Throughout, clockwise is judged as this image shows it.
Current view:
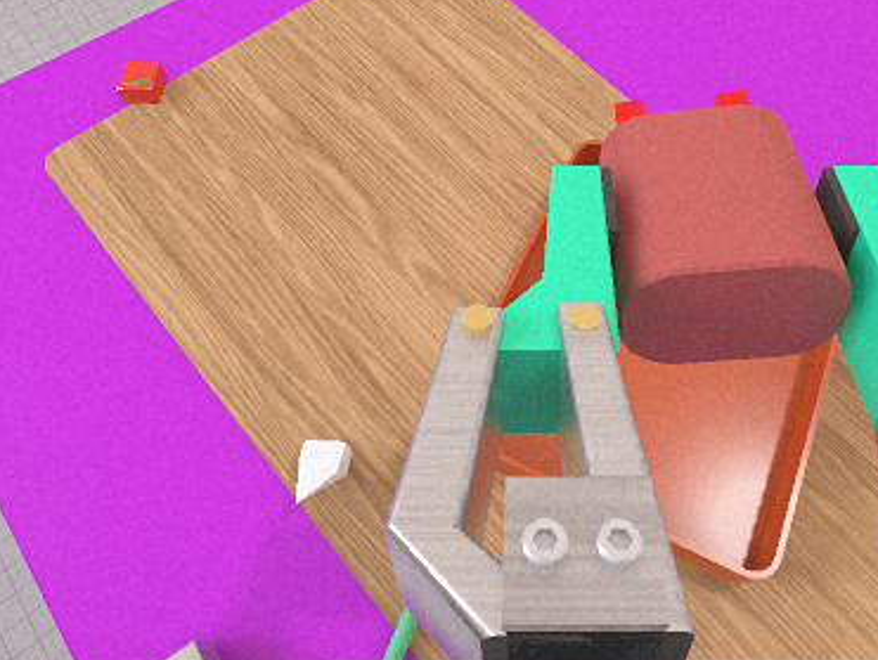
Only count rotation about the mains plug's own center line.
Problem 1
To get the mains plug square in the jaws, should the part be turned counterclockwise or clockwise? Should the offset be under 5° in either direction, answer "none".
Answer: clockwise
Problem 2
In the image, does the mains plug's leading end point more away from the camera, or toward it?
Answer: away
